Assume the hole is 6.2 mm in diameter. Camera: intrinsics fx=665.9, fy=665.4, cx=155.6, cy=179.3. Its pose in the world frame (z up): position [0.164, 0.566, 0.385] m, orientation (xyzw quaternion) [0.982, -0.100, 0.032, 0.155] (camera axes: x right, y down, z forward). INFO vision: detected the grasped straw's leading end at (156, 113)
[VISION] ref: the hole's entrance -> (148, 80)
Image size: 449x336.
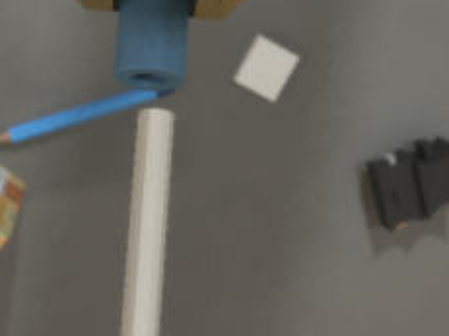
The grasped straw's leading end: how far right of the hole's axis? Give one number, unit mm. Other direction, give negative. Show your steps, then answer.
Tip at (156, 113), hole at (148, 80)
Gap along the axis ≈ 6.0 mm
Pushed straight in, it lands at (159, 75)
Its miss has a component of 10.0 px right
Scale that way ≈ 6.52 px/mm
Offset = 10.0 / 6.52 = 1.5 mm
Answer: 1.5

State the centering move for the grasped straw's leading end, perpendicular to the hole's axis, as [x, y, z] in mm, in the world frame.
[-1.6, -0.8, -2.5]

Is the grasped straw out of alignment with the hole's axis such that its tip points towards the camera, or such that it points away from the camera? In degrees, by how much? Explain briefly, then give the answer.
If it were straight, the grasped straw would be seen about 74° from end-on
It's seen about 74° from end-on
Its back end leans 74 - 74 = 0°
Answer: 0°

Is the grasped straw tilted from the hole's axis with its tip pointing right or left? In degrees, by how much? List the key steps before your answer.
Tip at (156, 113)
20 mm back along its center line: (146, 247)
If it were straight, that would be at (146, 247)
The difference has a component of 0.3 px left
At about 6.92 px/mm, that's 0.3 / 6.92 = 0.0 mm
Its back end leans asin(0.0 / 20) = 0° that way
Answer: 0°

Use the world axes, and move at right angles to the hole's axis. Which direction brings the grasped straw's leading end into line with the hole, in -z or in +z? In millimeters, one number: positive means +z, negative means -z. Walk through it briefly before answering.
Move right ≈ -1.5 mm, along [0.96, -0.26, 0.10]
Move away from the camera ≈ 2.6 mm, along [-0.03, -0.47, -0.88]
z: -1.5 × 0.1 + 2.6 × -0.88 = -2.4 mm
Answer: -2.4

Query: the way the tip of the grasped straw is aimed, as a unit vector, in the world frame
[0.28, 0.85, -0.45]

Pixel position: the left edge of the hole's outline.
(128, 78)

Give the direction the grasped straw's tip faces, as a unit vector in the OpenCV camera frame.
[0.07, -0.98, 0.17]
